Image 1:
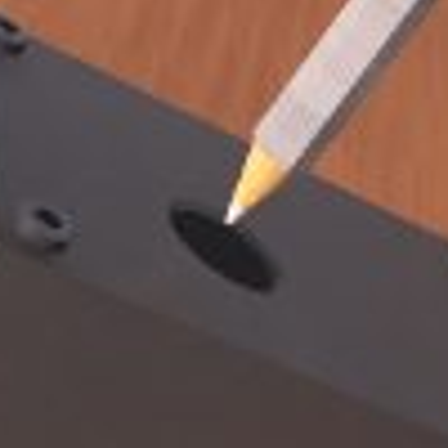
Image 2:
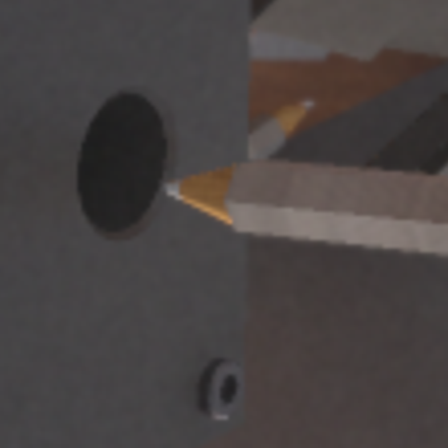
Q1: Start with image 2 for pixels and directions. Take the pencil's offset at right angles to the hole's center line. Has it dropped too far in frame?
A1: Yes
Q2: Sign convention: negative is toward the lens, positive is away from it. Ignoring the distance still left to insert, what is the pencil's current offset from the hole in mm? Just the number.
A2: 2.2
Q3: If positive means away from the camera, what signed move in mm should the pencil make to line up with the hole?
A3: -2.2 mm
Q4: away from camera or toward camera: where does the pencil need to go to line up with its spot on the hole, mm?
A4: toward camera, 2.2 mm
